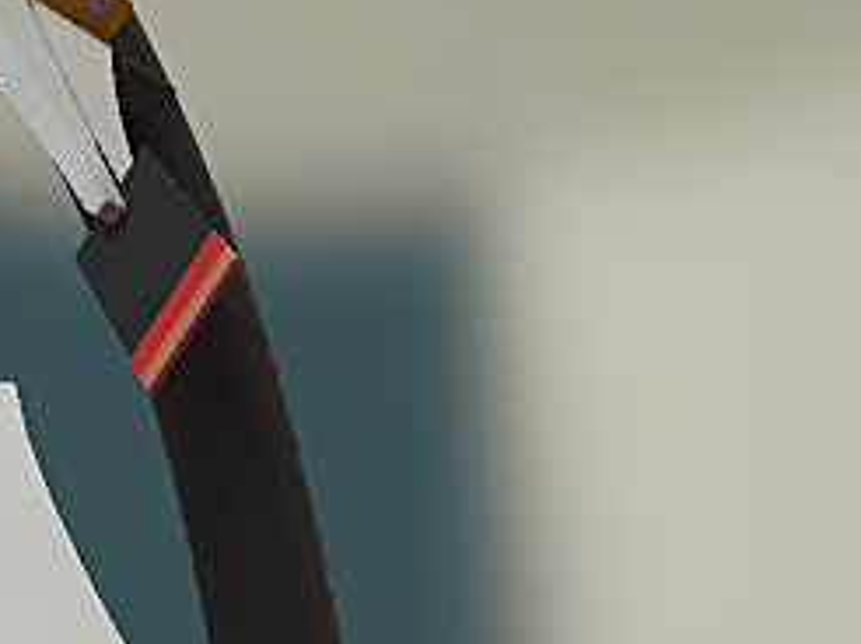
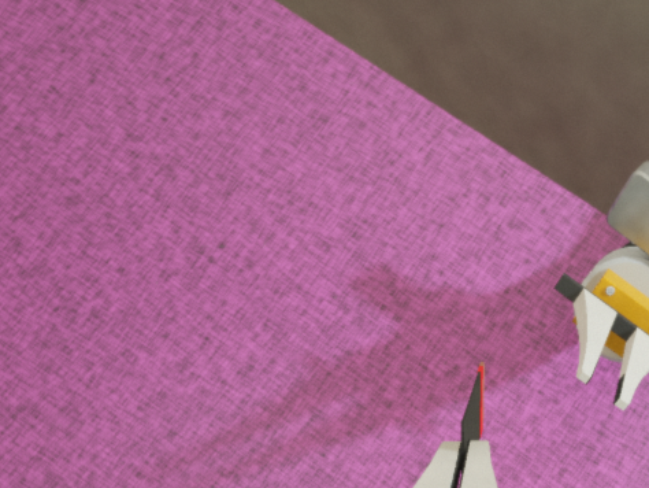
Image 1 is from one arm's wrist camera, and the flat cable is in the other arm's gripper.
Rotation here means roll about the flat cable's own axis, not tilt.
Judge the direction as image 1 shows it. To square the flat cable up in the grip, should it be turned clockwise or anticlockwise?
clockwise
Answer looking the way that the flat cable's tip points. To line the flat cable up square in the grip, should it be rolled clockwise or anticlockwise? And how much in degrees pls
3 deg anticlockwise
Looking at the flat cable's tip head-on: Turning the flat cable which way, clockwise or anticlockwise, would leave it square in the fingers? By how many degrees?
3 deg clockwise
